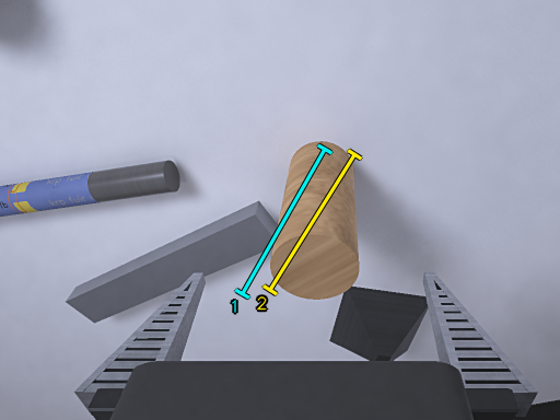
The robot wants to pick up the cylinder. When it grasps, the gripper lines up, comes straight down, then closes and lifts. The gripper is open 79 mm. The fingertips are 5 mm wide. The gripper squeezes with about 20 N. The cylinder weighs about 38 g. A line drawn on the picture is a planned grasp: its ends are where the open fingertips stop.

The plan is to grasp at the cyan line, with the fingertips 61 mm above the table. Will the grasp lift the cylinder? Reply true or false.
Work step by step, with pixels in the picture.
Open fingertips: (242, 293) and (324, 149)
Way in: clear.
The fingers overlap it by 12 mm from their tips.
They meet a corner or a slope.
That's too steep for friction to hold.
Answer: false
